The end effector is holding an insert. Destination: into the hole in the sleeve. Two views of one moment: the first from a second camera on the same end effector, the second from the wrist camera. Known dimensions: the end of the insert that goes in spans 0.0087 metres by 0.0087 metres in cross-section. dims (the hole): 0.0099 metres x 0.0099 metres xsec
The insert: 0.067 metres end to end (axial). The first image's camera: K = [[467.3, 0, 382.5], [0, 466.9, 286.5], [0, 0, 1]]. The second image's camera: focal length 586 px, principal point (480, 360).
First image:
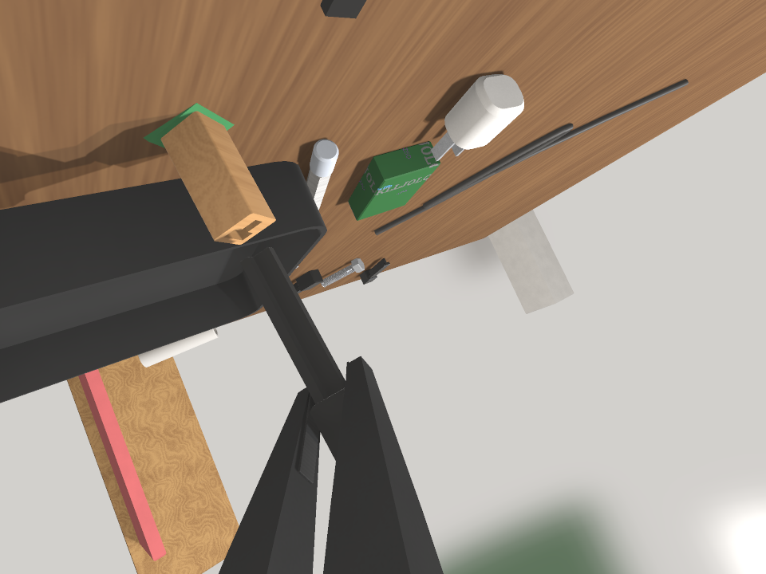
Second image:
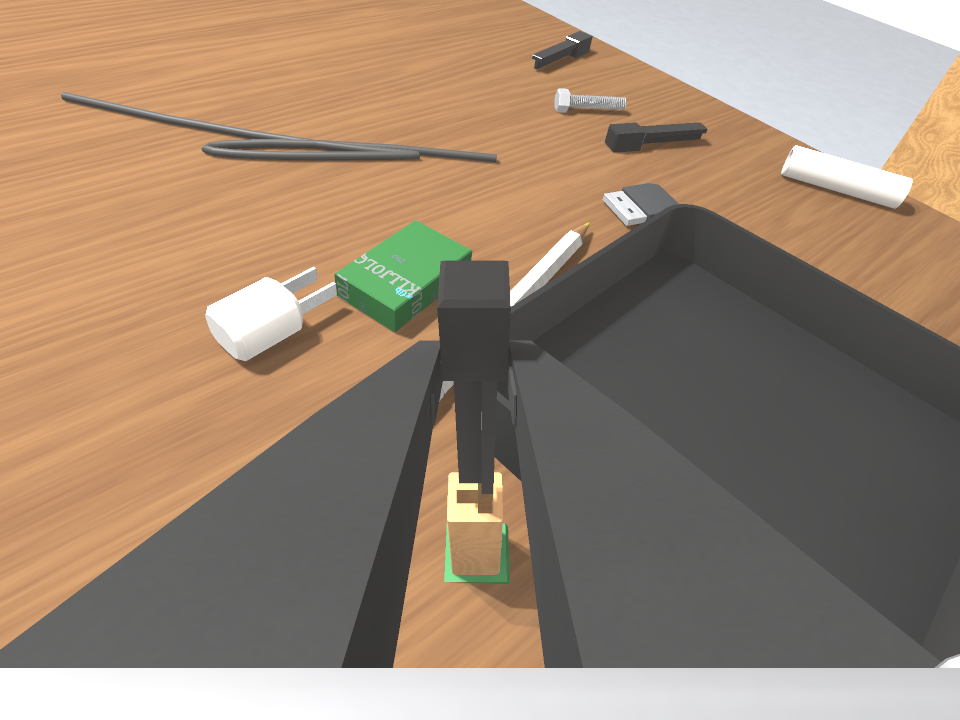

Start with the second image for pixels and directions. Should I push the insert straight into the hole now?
Yes. It's lined up and straight, so guide it straight in.
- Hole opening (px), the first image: (246, 229)
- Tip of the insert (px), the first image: (258, 254)
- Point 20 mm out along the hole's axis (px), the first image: (277, 288)
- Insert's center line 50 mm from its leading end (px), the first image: (340, 406)
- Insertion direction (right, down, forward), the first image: [-0.49, -0.86, 0.13]
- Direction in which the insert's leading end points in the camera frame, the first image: [-0.49, -0.86, 0.13]
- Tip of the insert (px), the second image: (476, 479)
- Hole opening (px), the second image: (475, 496)
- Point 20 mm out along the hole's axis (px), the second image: (474, 455)
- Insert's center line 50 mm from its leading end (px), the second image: (474, 346)
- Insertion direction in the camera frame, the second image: [0.00, 0.66, 0.75]
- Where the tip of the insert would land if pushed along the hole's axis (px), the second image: (476, 495)
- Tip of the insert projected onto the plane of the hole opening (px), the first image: (245, 230)

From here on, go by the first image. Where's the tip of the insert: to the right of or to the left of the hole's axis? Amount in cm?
Left, 0.01 cm
